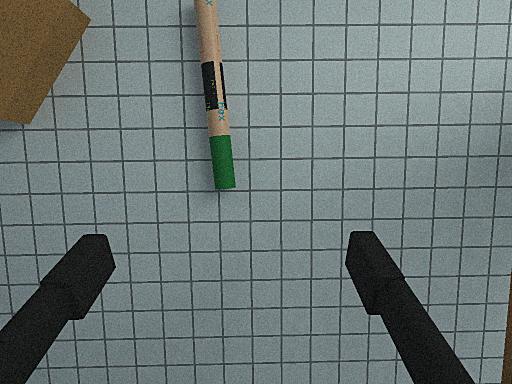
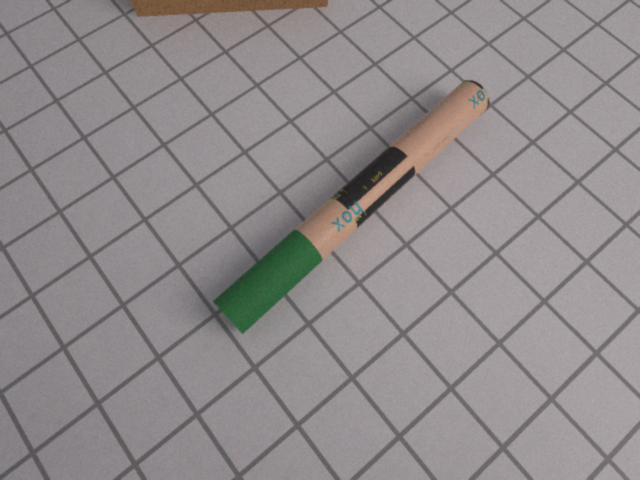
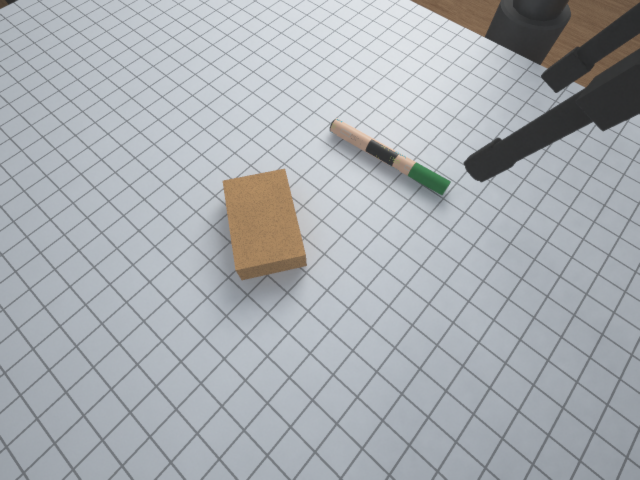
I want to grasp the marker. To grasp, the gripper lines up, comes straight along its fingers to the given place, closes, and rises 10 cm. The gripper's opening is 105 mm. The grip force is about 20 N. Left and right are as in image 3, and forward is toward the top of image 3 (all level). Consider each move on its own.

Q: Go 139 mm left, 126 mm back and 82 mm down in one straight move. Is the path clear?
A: Yes.

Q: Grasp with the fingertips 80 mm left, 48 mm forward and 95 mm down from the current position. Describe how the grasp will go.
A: It's held firmly, and lifts cleanly.

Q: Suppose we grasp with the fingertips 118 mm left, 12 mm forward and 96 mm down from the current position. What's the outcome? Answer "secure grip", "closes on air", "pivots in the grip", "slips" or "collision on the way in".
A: collision on the way in

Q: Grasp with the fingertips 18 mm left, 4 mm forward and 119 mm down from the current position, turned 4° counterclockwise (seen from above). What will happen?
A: A finger hits the table on the way in.

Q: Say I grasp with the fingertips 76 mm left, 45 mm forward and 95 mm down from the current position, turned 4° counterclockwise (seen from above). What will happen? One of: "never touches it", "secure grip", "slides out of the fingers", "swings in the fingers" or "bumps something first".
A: secure grip

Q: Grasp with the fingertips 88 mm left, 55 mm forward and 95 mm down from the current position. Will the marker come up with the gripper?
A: Yes.

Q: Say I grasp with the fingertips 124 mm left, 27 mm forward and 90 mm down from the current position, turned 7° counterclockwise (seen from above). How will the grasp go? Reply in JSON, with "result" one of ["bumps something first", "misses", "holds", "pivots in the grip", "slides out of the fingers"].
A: {"result": "slides out of the fingers"}

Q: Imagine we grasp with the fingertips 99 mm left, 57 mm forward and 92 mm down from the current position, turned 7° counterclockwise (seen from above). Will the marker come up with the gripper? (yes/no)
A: yes

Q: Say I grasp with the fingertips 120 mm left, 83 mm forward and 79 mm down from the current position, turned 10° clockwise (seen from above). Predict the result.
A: The fingers miss it, and close on air.

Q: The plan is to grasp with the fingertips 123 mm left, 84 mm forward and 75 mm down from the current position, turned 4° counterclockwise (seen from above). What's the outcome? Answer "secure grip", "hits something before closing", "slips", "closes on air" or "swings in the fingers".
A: closes on air
